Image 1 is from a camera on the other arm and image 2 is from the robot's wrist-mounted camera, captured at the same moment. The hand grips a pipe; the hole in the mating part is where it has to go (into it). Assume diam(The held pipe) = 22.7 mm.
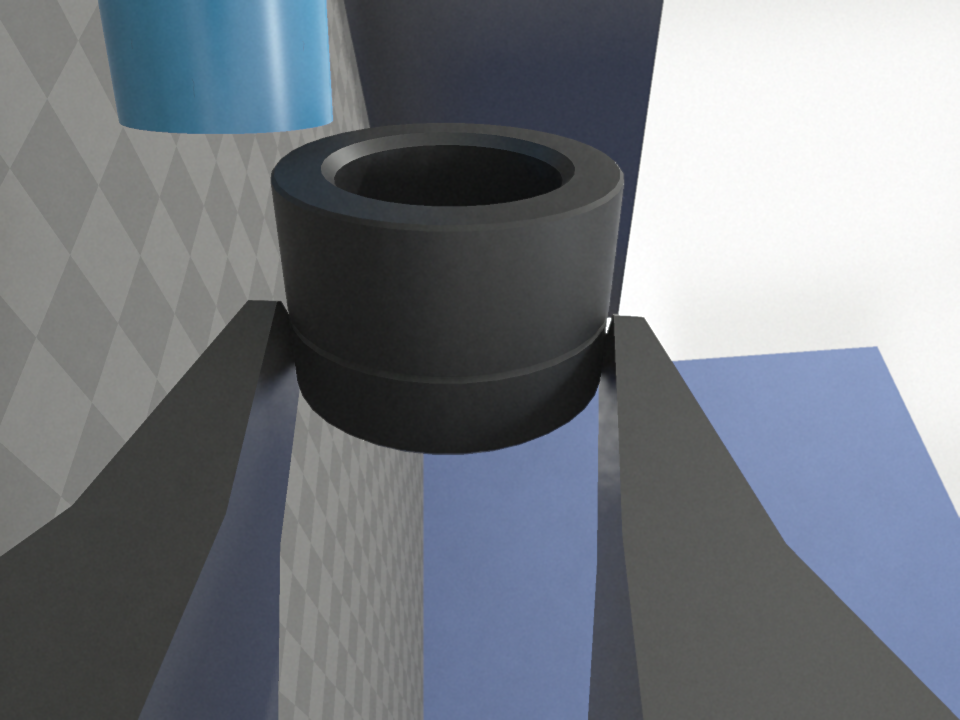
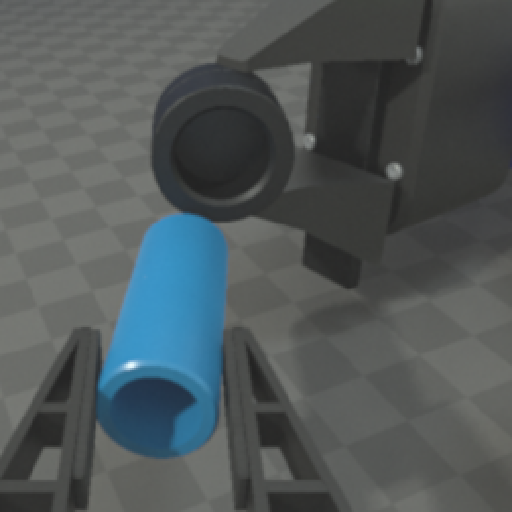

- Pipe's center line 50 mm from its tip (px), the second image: (162, 373)
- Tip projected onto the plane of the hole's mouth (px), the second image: (184, 250)
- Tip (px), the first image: (230, 119)
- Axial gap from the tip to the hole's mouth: 2 mm
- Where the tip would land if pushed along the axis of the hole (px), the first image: (232, 133)

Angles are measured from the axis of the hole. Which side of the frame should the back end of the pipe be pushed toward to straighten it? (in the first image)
Left
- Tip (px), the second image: (184, 253)
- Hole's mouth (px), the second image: (222, 157)
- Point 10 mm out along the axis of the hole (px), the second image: (226, 172)
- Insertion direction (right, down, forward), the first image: [-0.02, 0.86, 0.52]
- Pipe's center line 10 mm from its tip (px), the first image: (219, 21)

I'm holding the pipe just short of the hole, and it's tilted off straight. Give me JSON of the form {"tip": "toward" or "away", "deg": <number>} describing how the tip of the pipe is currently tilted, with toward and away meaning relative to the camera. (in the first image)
{"tip": "toward", "deg": 6}

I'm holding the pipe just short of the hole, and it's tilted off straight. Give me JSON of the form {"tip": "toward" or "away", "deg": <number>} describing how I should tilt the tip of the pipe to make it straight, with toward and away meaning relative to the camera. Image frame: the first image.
{"tip": "away", "deg": 6}
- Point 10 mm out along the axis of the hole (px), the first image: (448, 58)
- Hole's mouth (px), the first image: (448, 163)

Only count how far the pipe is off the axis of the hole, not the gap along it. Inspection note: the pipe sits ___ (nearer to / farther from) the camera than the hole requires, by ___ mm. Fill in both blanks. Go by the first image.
Farther from, 15 mm
